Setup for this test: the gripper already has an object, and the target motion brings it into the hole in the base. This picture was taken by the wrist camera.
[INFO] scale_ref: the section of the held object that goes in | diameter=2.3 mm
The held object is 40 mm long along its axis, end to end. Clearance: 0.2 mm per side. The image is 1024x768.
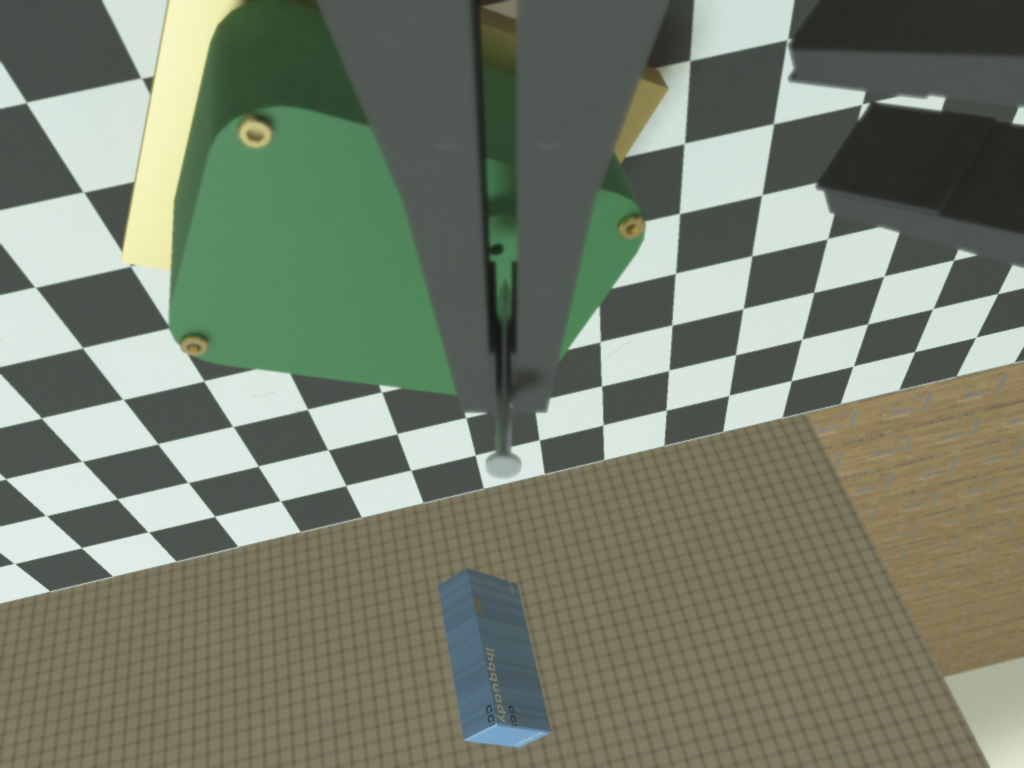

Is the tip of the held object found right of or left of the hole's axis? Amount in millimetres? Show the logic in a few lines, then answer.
Tip at (505, 279), hole at (497, 249)
Gap along the axis ≈ 7.5 mm
Pushed straight in, it lands at (496, 250)
Its miss has a component of 0.3 px left
Scale that way ≈ 5.62 px/mm
Offset = 0.3 / 5.62 = 0.1 mm
Answer: 0.1 mm left

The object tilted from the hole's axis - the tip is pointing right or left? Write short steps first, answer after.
Tip at (505, 279)
30 mm back along its center line: (503, 412)
If it were straight, that would be at (545, 416)
The difference has a component of 38.0 px left
At about 6.62 px/mm, that's 38.0 / 6.62 = 5.7 mm
Its back end leans asin(5.7 / 30) = 11° that way, so its tip points right
Answer: right

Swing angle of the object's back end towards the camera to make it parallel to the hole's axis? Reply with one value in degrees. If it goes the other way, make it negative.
-6

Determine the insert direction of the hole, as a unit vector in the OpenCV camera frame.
[-0.21, -0.77, 0.60]

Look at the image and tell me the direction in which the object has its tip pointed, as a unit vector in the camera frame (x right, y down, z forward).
[0.00, -0.74, 0.67]

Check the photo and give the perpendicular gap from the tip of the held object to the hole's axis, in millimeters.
0.1
